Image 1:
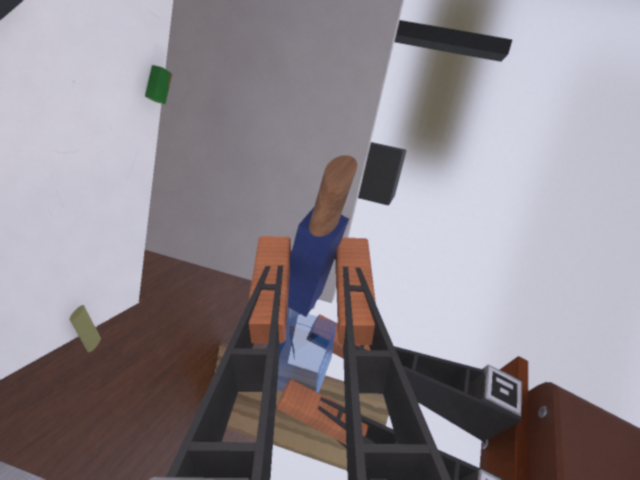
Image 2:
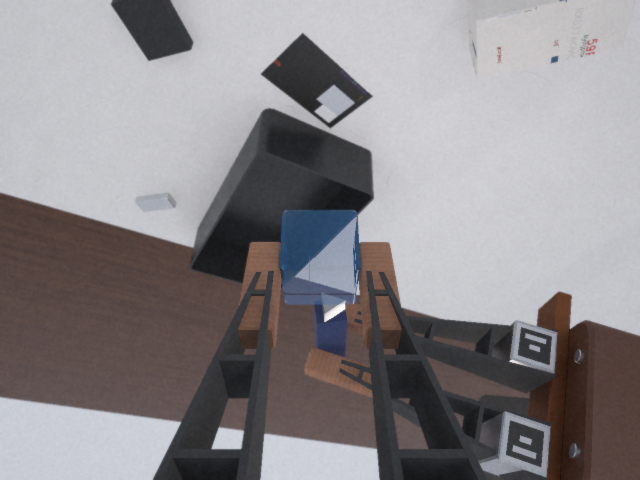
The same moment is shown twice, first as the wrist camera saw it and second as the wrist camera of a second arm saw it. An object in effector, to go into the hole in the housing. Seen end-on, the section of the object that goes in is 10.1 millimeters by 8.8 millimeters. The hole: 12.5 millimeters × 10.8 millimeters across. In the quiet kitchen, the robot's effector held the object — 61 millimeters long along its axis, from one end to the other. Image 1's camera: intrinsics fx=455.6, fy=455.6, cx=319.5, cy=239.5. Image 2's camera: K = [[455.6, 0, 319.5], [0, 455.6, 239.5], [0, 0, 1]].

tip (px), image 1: (297, 307)
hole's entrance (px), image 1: (301, 337)
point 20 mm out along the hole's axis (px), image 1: (303, 303)
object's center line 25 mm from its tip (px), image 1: (312, 261)
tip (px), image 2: (330, 301)
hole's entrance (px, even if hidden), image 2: (320, 275)
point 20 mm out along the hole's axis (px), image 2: (320, 301)
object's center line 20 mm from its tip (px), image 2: (329, 329)
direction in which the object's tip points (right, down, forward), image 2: [-0.01, -0.68, -0.73]
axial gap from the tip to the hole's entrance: 21.9 mm
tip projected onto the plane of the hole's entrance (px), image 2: (331, 274)
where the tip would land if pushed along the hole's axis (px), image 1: (296, 344)
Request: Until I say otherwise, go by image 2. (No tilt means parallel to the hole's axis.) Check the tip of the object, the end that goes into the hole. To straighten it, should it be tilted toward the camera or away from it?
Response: Toward the camera
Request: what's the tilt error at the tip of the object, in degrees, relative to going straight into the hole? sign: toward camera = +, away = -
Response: -10°
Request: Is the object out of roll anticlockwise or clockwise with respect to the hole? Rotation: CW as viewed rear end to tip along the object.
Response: clockwise
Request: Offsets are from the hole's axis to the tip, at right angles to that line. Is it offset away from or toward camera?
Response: Away
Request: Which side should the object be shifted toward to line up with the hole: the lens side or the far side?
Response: the lens side
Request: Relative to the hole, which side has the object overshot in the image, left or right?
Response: Right
